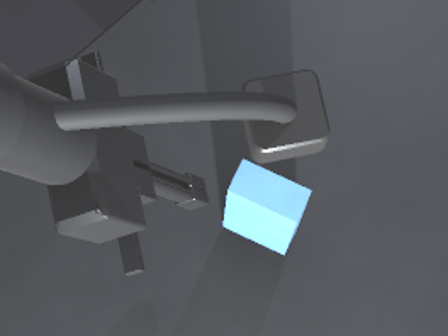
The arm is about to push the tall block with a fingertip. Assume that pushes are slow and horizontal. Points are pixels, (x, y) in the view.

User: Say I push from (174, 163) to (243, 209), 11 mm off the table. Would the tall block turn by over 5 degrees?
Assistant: No.

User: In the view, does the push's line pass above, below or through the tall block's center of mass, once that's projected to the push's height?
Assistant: Through it

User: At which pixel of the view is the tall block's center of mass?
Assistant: (264, 209)

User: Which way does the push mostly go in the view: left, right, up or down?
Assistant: right
